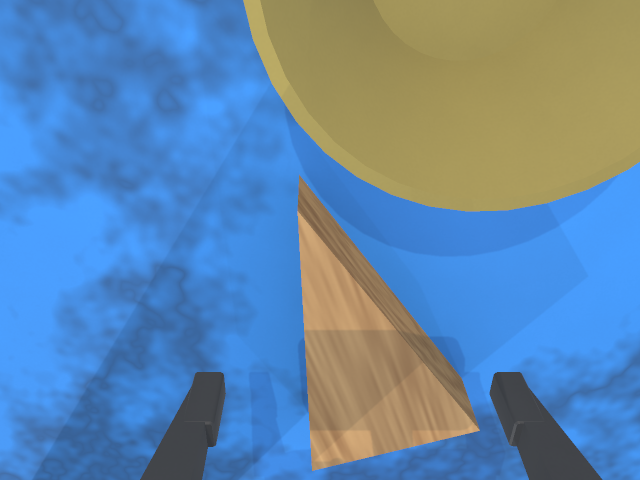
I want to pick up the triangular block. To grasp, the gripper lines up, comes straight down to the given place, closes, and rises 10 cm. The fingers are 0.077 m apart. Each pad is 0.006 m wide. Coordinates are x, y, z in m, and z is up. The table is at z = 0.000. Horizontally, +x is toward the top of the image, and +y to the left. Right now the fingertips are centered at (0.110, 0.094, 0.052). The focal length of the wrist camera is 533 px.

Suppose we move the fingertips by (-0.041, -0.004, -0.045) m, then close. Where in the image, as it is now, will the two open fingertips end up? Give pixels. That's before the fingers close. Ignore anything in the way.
(259, 379) and (451, 379)

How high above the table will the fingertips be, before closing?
0.008 m

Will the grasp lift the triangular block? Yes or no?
No

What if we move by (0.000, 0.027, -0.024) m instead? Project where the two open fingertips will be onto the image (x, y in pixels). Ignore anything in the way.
(153, 330) and (388, 330)

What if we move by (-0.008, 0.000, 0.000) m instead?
(227, 403) and (486, 402)

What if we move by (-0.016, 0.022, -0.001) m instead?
(157, 422) and (411, 421)

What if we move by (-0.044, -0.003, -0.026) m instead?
(254, 420) and (460, 419)
